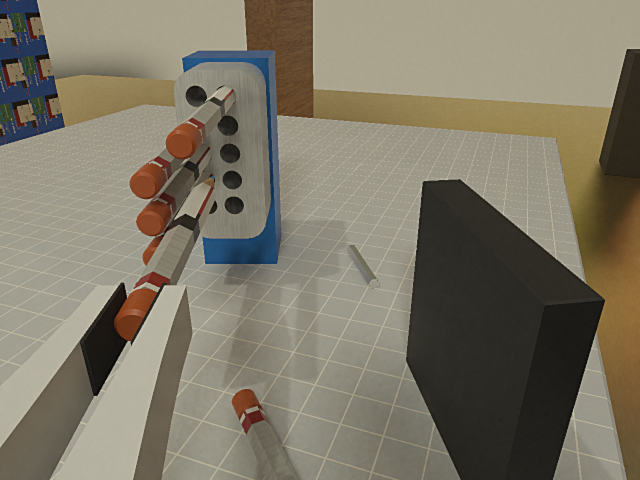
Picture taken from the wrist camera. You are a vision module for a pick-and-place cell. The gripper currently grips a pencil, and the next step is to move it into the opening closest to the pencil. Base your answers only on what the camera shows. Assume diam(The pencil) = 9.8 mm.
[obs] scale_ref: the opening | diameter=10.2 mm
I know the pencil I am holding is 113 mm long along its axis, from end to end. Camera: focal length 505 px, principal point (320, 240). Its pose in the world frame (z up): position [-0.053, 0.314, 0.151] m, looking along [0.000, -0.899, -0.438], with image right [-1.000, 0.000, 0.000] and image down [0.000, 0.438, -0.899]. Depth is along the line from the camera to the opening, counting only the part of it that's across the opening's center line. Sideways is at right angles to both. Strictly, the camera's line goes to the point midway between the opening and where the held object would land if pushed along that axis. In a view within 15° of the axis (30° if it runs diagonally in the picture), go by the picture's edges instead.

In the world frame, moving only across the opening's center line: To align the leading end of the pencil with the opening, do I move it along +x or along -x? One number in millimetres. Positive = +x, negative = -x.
-2.2
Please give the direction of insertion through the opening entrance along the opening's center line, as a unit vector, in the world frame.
[0.00, -1.00, 0.00]
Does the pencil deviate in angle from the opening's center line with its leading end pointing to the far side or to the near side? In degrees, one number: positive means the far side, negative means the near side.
1.2
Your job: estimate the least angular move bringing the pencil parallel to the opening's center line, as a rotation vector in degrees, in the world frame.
[0, 0, -1]
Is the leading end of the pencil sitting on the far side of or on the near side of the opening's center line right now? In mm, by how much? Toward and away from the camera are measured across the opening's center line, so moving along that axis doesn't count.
far side, 1.8 mm
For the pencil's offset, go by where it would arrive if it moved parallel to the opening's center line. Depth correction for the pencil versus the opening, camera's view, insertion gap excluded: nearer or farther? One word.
nearer
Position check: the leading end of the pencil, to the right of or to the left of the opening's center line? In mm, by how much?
left, 1.5 mm
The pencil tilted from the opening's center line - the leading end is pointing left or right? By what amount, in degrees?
left, 1.0°
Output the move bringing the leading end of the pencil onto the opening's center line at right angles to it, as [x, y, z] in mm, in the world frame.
[-2.2, 0.0, 0.7]
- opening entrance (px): (230, 153)
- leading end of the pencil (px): (212, 177)
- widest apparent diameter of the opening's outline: 21 px
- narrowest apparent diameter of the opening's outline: 19 px
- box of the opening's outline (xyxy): [219, 143, 240, 163]
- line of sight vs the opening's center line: 19.0°
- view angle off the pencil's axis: 21.0°
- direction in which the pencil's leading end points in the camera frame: [-0.03, -0.43, 0.90]
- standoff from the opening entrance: 33.9 mm
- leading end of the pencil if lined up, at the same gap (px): (217, 175)
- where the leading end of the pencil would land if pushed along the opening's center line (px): (225, 155)
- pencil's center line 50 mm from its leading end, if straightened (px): (185, 223)
